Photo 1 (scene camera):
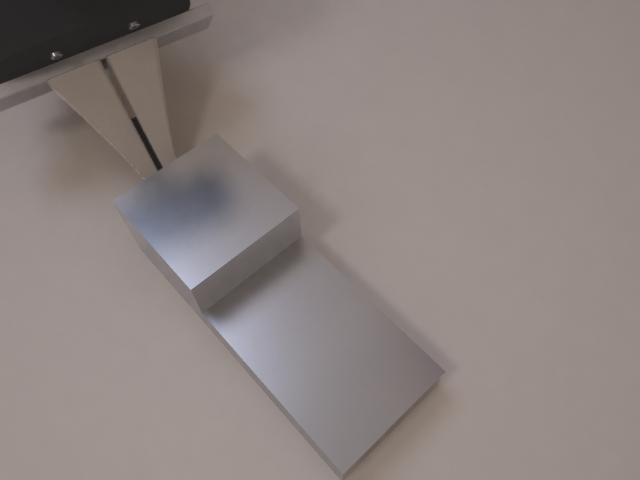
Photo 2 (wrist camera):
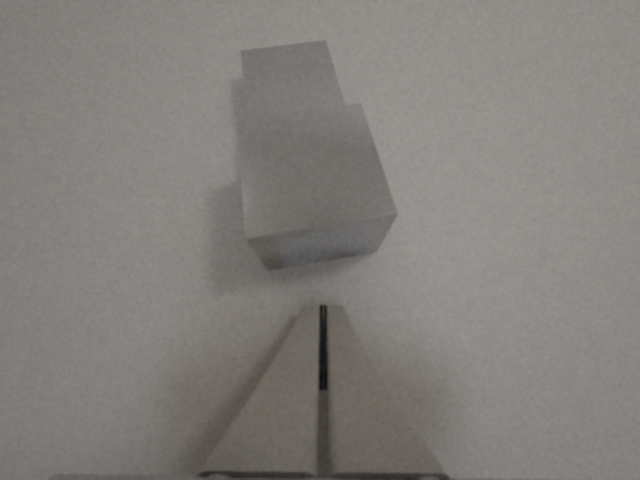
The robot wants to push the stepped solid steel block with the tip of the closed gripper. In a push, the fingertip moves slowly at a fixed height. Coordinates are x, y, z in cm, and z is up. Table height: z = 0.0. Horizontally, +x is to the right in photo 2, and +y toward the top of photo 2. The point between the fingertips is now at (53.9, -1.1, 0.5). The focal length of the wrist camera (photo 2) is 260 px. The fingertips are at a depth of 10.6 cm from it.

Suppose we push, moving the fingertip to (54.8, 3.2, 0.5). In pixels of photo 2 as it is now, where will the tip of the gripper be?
(342, 219)

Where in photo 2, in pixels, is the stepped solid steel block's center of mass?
(303, 150)

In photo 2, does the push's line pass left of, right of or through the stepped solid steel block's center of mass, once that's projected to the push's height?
Right of it

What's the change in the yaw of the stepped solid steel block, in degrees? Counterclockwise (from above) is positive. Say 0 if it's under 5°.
6
